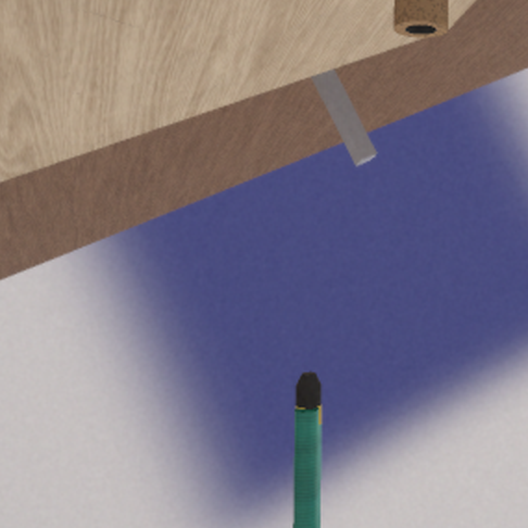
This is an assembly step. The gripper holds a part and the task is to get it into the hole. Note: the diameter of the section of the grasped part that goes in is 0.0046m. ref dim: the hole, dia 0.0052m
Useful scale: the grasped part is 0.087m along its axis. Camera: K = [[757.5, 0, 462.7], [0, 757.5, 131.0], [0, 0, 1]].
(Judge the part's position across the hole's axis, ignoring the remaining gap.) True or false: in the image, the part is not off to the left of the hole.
False

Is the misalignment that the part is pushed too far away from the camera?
Yes

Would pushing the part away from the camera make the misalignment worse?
Yes

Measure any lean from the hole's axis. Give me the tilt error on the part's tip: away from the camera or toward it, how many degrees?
Toward the camera, 4.0°

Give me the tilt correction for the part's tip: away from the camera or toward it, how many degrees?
Away from the camera, 4.0°

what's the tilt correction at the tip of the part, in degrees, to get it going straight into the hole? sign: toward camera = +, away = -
-4.0°
